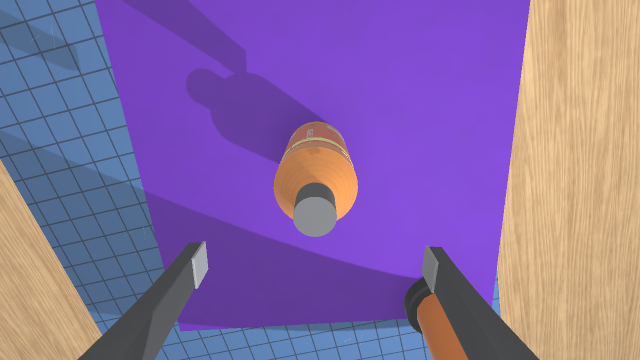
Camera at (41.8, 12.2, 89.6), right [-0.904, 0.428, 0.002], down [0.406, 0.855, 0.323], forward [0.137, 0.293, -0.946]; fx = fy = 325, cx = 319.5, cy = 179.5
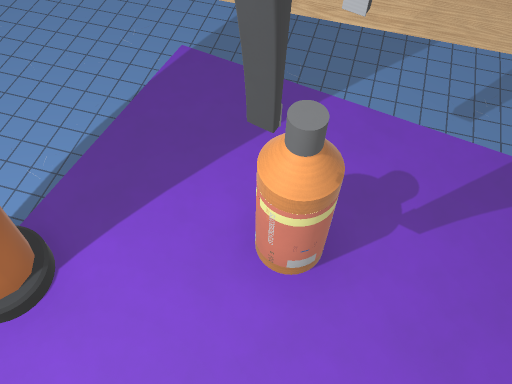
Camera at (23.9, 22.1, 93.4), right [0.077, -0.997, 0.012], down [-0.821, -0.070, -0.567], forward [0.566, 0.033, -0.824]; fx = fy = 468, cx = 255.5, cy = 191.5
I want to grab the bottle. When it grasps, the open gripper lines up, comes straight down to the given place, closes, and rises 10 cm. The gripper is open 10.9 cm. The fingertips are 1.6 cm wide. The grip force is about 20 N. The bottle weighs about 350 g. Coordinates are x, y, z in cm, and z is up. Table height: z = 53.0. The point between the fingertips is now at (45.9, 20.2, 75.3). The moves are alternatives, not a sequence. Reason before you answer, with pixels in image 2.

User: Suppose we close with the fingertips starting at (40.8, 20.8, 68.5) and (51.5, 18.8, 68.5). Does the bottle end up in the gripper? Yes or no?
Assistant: Open fingertips: (291, 197) and (322, 83)
Their height above the table: 15.5 cm
Way in: clear.
The fingers overlap it by 2.3 cm from their tips.
Width at the pads: 2.7 cm
Once gripped, the pads press on it head-on.
Weight: about 350 g
Center of mass: (295, 202), 0.3 cm horizontally from the middle of where it's gripped
The pads can hold that.
Answer: Yes

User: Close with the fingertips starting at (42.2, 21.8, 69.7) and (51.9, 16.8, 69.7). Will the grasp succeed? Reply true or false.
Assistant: Open fingertips: (279, 168) and (351, 70)
Their height above the table: 16.7 cm
Way in: clear.
The fingers overlap it by 1.2 cm from their tips.
Width at the pads: 2.8 cm
Once gripped, the pads press on it head-on.
Weight: about 350 g
Center of mass: (295, 202), 0.2 cm horizontally from the middle of where it's gripped
The pads can hold that.
Answer: true
